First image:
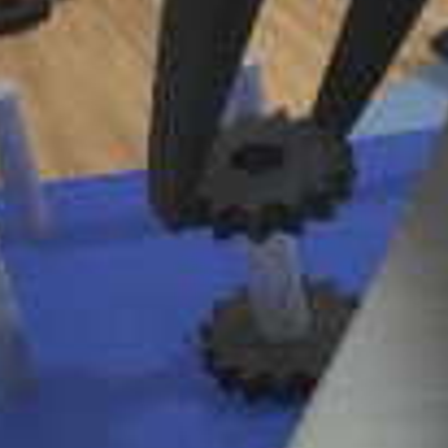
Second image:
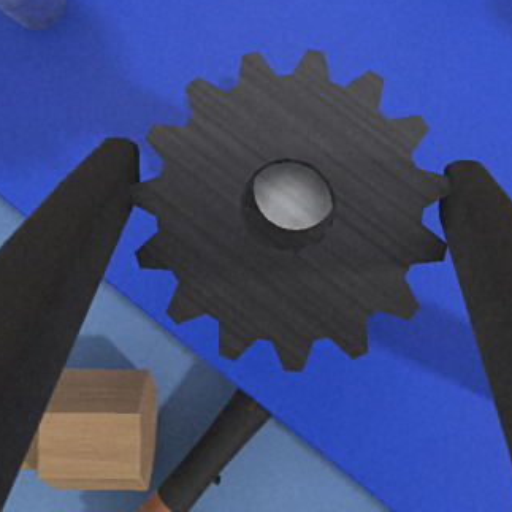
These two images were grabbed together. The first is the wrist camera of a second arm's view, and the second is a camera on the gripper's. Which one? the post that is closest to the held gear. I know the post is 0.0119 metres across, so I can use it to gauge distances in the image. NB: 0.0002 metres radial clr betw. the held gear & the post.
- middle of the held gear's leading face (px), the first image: (263, 187)
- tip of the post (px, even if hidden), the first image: (260, 191)
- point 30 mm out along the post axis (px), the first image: (243, 71)
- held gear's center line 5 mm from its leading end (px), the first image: (260, 168)
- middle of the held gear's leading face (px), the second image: (287, 206)
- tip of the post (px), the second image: (295, 187)
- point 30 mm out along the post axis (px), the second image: (303, 180)
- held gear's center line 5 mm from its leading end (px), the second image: (287, 206)
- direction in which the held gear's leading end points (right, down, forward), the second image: [0.06, 0.10, 0.99]
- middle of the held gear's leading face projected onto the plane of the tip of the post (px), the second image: (287, 206)
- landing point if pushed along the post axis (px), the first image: (264, 197)

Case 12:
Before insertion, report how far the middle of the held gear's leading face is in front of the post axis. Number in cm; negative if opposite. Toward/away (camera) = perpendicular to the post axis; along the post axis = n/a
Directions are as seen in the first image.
0.28
